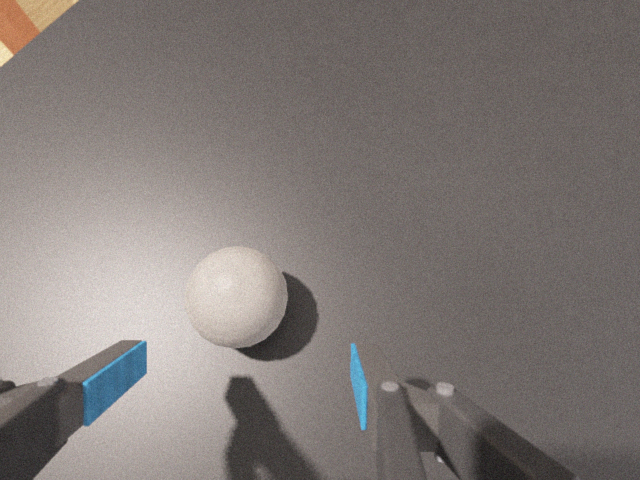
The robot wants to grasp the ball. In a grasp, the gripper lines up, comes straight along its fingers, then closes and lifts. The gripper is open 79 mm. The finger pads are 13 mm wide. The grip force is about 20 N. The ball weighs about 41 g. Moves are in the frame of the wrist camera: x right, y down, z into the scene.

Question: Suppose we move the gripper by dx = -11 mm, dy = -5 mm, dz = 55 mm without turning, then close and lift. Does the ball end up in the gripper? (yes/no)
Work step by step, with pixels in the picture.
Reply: Open fingertips: [173, 315] and [322, 318]
Their height above the table: 12 mm
Way in: clear.
The fingers overlap it by 34 mm from their tips.
Width at the pads: 47 mm
Once gripped, the pads press on it about 15° from head-on.
Weight: about 41 g
Center of mass: [237, 296]
The pads can hold that.
Answer: yes

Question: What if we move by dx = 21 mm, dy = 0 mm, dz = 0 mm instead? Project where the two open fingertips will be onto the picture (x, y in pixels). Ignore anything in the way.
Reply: [201, 356] and [404, 359]

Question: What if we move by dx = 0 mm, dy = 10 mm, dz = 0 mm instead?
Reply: [147, 383] and [350, 386]
